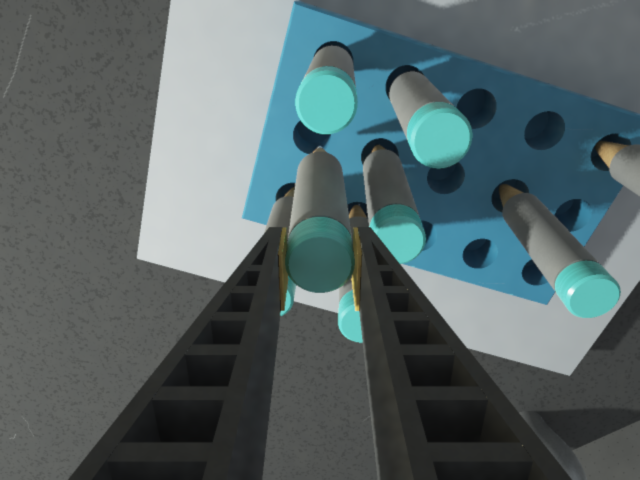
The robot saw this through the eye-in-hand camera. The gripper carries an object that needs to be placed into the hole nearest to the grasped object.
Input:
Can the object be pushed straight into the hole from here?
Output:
No. Swing the object's tail end 2 deg to the left, pivoting on its leading end. Move the object 5 mm to the left and 1 mm nearer to the camera. Then push it straight in.
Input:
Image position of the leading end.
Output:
(320, 147)
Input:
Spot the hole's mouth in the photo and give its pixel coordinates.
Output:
(311, 135)
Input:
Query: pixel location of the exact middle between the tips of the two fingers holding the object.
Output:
(319, 254)
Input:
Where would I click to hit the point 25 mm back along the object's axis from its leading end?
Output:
(320, 163)
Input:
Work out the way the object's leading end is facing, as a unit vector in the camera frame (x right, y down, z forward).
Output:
[0.00, -0.44, 0.90]
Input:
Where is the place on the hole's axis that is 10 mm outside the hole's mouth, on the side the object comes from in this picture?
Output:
(310, 141)
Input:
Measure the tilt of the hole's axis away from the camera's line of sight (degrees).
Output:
15
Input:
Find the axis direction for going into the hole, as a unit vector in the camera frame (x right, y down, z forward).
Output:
[0.05, -0.46, 0.89]
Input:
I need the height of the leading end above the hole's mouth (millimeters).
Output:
14
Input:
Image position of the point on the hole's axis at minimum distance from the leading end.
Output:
(310, 143)
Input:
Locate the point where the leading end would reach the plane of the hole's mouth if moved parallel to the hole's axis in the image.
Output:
(321, 140)
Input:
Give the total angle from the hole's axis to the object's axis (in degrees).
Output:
3
